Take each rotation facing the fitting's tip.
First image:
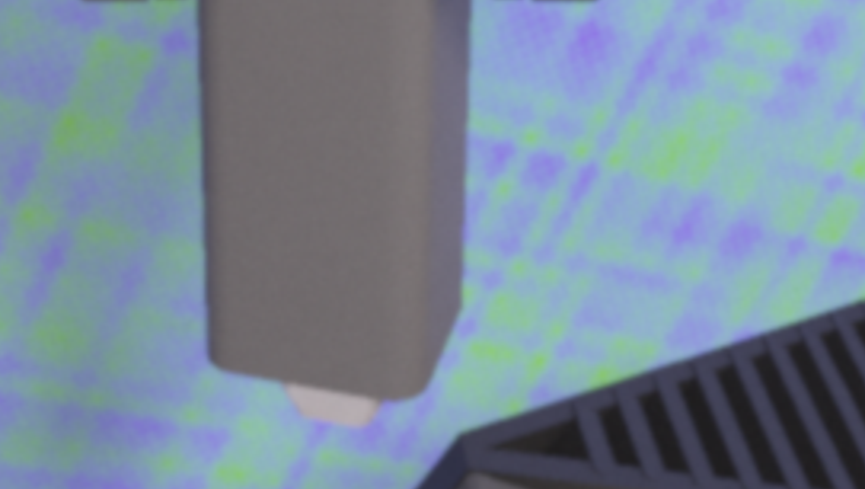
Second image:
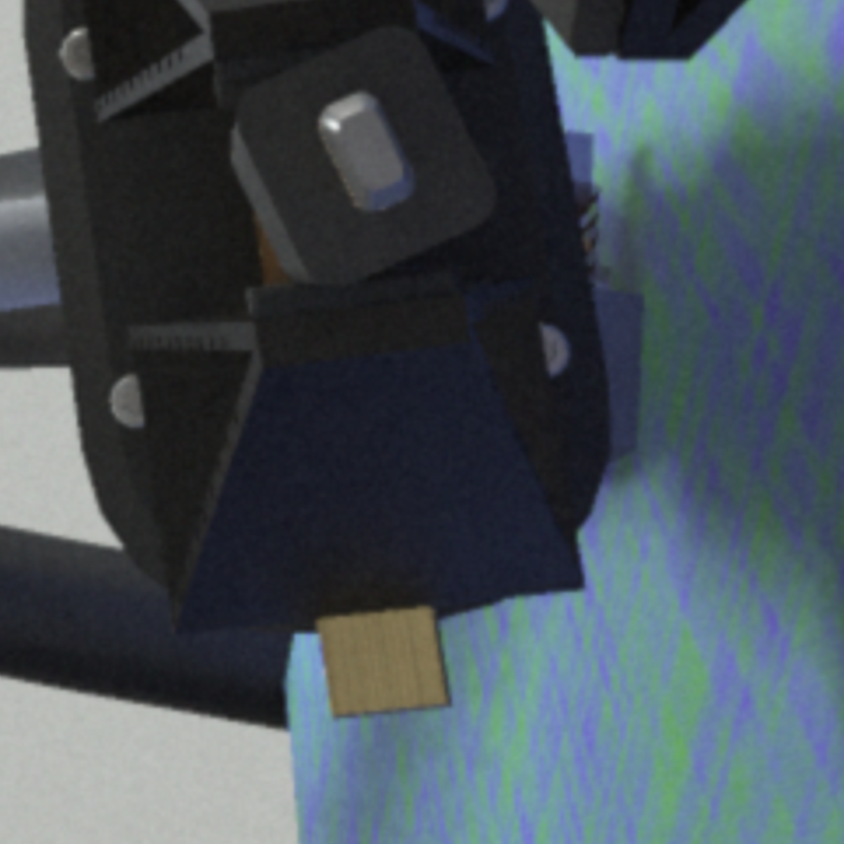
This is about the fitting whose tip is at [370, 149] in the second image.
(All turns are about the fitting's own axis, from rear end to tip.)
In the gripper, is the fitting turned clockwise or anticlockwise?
Anticlockwise
